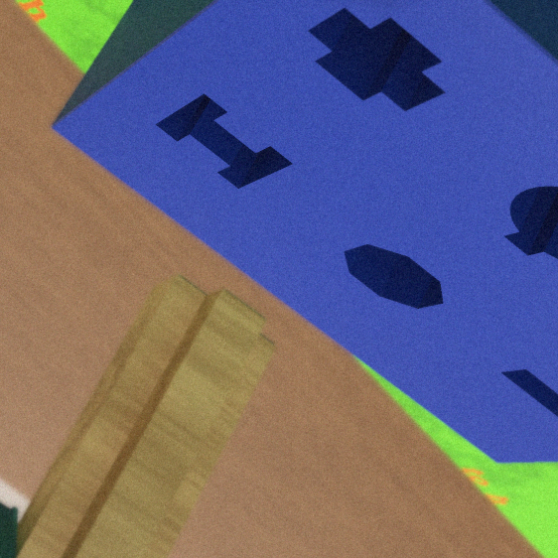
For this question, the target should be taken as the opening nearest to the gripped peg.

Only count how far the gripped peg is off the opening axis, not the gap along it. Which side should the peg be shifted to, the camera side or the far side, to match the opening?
The camera side, 5 mm.
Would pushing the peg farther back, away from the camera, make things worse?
Yes
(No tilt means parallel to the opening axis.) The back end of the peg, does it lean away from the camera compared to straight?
No
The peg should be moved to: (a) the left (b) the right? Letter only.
b
